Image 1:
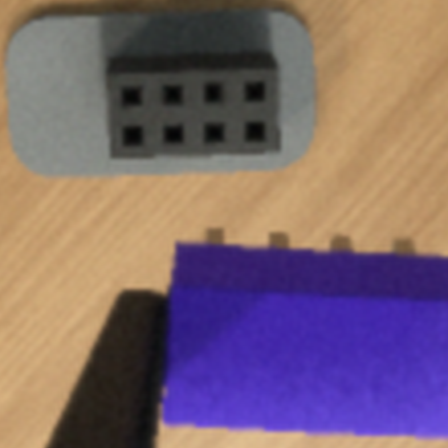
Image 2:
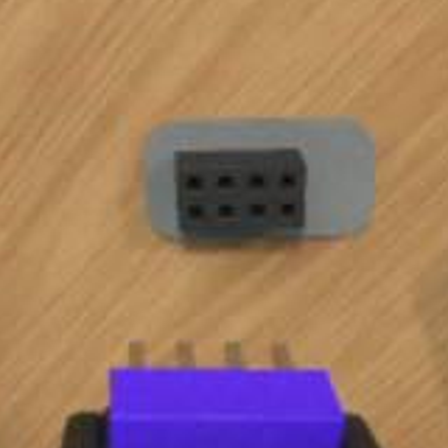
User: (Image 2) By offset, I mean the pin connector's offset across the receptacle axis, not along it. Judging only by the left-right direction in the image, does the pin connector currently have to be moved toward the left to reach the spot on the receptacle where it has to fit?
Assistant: No

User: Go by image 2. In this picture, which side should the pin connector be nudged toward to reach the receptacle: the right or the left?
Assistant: It should be nudged toward the right.

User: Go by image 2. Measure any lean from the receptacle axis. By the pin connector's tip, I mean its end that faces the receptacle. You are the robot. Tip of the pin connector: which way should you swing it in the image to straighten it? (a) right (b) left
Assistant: a

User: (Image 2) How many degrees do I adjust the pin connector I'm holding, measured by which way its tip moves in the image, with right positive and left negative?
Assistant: 4.0°

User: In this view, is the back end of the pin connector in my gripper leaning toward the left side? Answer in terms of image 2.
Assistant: No

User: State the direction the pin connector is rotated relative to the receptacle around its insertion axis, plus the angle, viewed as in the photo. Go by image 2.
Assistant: clockwise, 4.8°

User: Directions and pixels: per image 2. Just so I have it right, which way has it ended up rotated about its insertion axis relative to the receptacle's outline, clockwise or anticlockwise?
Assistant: Clockwise
